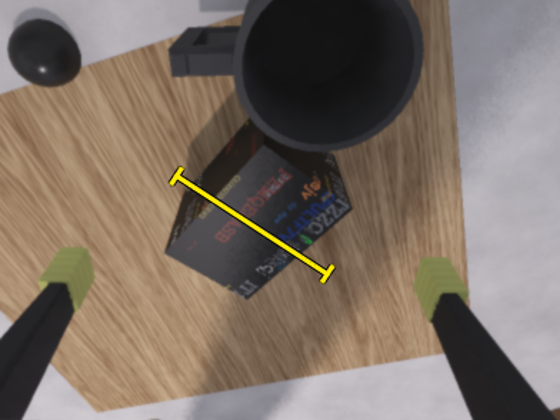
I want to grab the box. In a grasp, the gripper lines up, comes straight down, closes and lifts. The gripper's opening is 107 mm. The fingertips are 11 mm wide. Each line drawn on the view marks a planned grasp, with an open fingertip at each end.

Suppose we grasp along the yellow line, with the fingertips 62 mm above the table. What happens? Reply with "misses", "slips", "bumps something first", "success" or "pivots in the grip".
misses
